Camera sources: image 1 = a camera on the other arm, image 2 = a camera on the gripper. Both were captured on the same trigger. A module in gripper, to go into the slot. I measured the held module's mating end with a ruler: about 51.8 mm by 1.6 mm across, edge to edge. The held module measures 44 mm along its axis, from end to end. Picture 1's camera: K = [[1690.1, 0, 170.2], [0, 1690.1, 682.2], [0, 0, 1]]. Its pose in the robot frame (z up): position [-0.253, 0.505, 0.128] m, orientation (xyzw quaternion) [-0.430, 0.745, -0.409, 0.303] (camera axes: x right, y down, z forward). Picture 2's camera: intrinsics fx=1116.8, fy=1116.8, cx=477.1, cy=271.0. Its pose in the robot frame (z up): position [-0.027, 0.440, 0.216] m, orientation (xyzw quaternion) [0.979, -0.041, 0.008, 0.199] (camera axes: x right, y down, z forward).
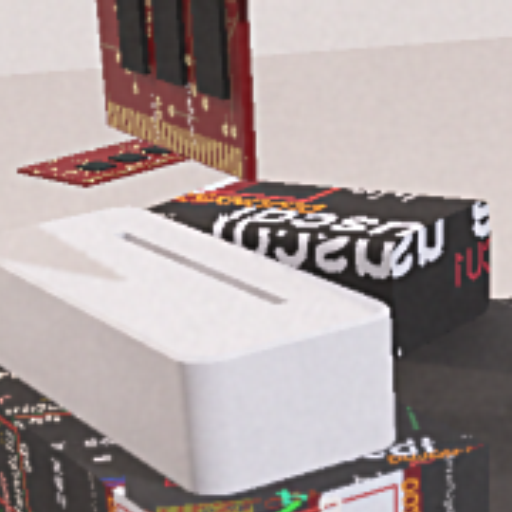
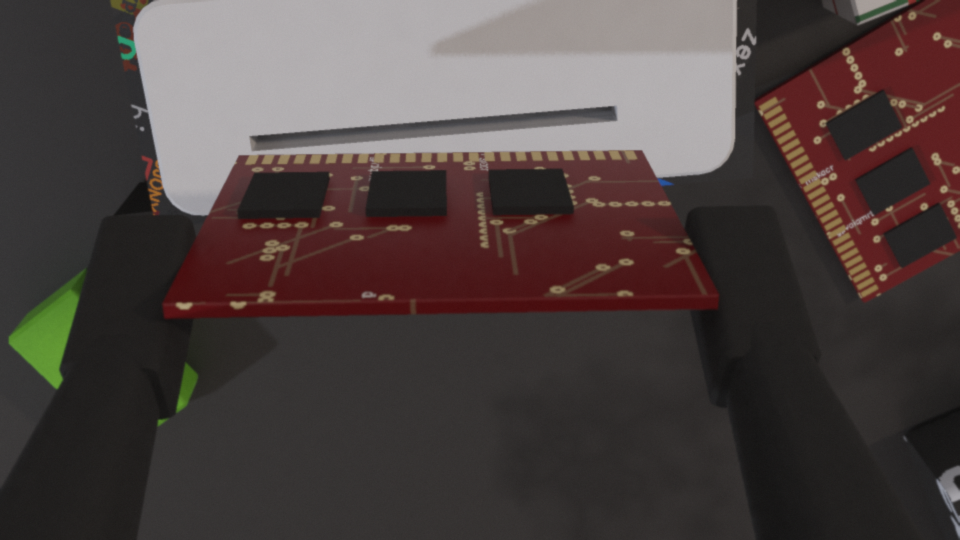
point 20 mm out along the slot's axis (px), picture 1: (180, 124)
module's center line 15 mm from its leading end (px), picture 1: (167, 40)
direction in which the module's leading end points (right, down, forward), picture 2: [-0.03, -0.41, 0.91]
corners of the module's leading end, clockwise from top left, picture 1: (108, 127), (118, 125), (255, 180), (244, 182)
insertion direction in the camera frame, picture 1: [0.10, 0.87, 0.48]
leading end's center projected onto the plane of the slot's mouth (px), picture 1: (186, 264)
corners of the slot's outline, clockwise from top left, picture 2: (249, 136), (617, 105), (617, 121), (251, 151)
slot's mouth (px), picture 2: (433, 128)
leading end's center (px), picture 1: (176, 151)
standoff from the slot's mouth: 16 mm
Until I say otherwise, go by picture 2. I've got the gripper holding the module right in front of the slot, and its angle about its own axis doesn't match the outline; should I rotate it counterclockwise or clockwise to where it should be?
Rotate it 4° counterclockwise.
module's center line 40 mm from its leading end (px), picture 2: (442, 290)
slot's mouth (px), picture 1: (193, 265)
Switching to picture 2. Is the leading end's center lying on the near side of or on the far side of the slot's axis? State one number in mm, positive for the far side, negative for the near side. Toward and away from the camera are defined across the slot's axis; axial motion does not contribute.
-1
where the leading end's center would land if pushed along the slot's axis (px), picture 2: (441, 124)
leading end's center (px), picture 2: (441, 157)
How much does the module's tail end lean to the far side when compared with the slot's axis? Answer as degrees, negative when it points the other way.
1
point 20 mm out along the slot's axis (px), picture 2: (433, 171)
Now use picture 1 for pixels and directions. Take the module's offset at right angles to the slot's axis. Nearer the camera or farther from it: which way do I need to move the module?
Nearer the camera.
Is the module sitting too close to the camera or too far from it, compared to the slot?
Too far
